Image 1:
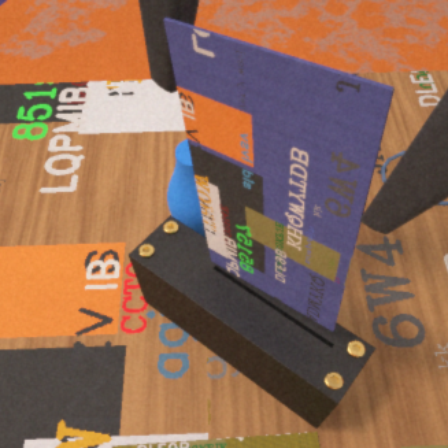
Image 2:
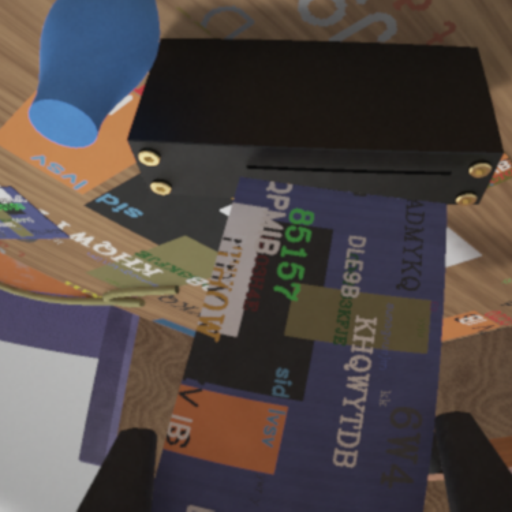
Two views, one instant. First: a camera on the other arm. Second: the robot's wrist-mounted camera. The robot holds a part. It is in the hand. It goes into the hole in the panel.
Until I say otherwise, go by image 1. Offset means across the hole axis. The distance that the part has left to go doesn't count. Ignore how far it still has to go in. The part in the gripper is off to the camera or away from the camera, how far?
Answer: Away from the camera, 1.0 mm.

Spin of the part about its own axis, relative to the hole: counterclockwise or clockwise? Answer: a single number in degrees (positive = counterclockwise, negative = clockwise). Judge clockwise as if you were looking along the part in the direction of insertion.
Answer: 0

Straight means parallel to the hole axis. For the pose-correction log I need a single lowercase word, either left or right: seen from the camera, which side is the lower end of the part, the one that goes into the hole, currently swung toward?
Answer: right

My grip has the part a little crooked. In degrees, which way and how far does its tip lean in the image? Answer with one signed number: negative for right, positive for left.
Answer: -6°

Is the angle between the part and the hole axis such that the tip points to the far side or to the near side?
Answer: near side
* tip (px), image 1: x=268, y=293
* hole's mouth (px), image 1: x=270, y=304
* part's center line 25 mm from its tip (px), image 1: x=267, y=249
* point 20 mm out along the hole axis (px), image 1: x=276, y=276
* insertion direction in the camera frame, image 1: [0.01, 0.46, 0.89]
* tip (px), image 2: x=343, y=191
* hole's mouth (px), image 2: x=350, y=171
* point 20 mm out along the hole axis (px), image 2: x=349, y=238
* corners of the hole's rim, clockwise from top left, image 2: x=248, y=165, x=450, y=171, x=448, y=175, x=248, y=168
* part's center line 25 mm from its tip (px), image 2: x=329, y=281
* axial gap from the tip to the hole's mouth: 6.6 mm
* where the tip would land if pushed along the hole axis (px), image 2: x=343, y=170
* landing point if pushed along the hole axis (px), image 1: x=267, y=301

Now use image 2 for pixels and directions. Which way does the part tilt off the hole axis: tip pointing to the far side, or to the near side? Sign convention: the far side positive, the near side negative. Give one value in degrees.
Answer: 1
